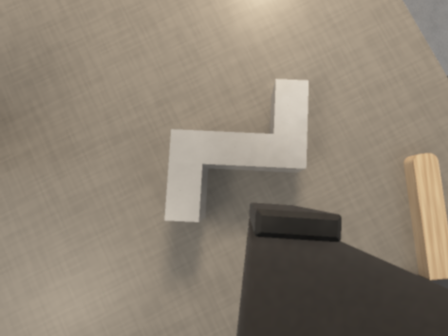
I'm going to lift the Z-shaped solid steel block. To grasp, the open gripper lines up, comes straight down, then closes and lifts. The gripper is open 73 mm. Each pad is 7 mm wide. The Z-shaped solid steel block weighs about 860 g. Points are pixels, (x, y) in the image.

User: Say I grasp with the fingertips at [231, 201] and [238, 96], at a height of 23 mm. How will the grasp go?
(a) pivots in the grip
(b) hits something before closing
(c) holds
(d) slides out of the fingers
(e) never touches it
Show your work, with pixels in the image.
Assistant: Way in: clear.
The fingers overlap it by 7 mm from their tips.
Width at the pads: 21 mm
Once gripped, the pads press on it head-on.
Weight: about 860 g
Center of mass: [238, 152], 2 mm horizontally from the middle of where it's gripped
The pads can hold that.
Answer: c
